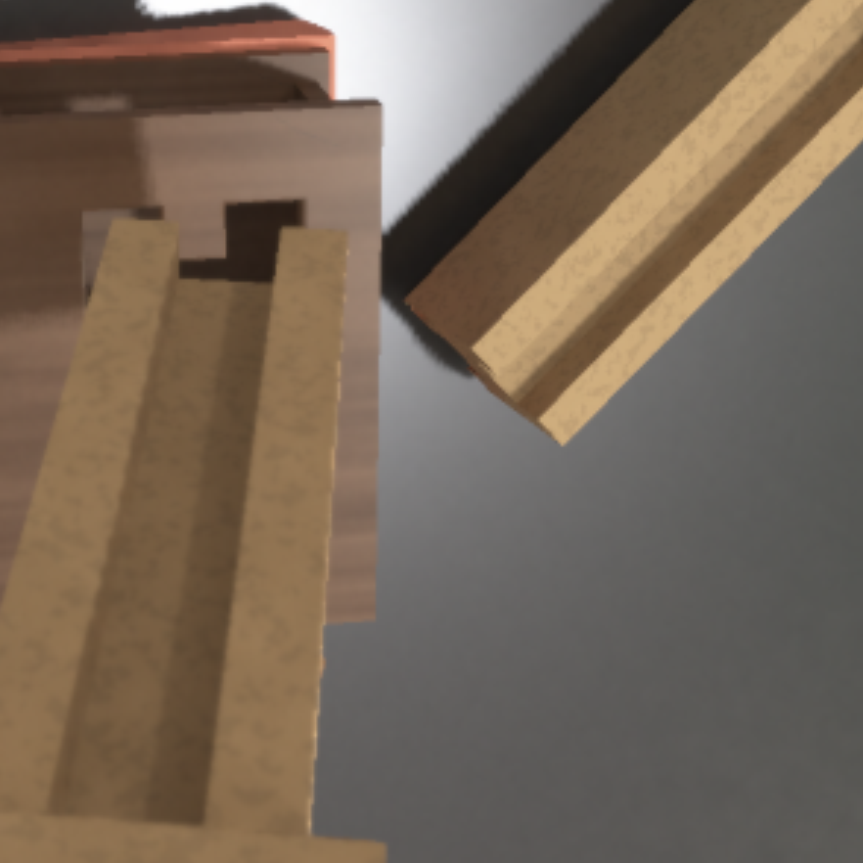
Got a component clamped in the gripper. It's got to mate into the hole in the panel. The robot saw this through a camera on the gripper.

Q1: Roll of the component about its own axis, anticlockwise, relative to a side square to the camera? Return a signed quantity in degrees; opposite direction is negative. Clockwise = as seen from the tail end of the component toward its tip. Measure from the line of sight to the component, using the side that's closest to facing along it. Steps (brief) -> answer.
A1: Across its tip, its midline runs from (116, 316) to (342, 329)
Square to the camera, that would run from (116, 305) to (340, 341)
So it's rolled about 7° anticlockwise
Final answer: 7
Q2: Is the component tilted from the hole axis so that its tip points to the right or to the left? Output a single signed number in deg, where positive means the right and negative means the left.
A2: 16
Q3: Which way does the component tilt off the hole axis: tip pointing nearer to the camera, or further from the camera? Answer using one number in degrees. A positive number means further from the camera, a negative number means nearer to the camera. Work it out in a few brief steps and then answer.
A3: Tip at (228, 323)
50 mm back along its center line: (171, 675)
If it were straight, that would be at (310, 541)
The difference has a component of 99.0 px further from the camera
At about 11.66 px/mm, that's 99.0 / 11.66 = 8.5 mm
Its tail end leans asin(8.5 / 50) = 10° that way, so its tip points nearer to the camera
Final answer: -10
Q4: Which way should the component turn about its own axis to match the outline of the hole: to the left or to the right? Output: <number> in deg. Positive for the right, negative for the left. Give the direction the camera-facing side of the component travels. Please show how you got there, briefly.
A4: Across its tip, its midline runs from (116, 316) to (342, 329)
Matched to the hole, that would run from (116, 319) to (342, 327)
So it's rolled about 2° to the right
Final answer: -2
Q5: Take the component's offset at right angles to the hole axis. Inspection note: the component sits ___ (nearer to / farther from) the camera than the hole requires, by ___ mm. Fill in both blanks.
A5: Nearer to, 7.4 mm
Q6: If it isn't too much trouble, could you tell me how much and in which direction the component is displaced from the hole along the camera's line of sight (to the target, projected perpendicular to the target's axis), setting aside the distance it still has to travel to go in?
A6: 7.4 mm toward the camera
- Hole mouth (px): (196, 311)
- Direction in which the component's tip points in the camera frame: [0.10, -0.59, 0.80]
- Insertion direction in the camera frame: [-0.10, -0.37, 0.92]
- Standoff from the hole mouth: 27.7 mm
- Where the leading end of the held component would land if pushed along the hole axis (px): (200, 246)
